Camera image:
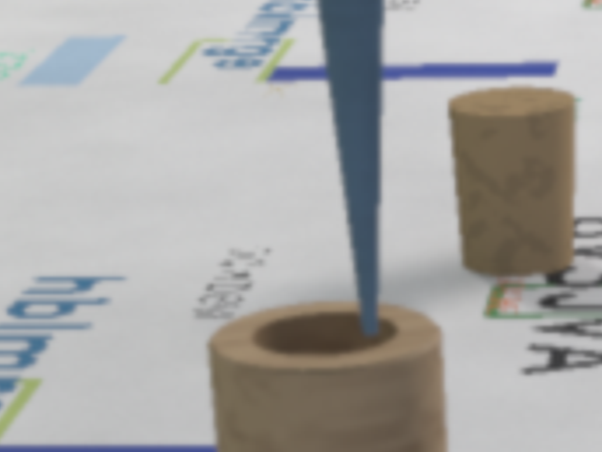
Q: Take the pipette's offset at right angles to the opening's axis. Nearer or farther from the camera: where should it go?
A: farther

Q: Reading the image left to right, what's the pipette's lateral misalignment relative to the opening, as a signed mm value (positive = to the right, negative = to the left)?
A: +3.7 mm

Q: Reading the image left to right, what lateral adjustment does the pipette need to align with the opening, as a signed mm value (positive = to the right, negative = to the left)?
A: -3.7 mm

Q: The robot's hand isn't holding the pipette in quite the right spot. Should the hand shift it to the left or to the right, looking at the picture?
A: It should shift it to the left.
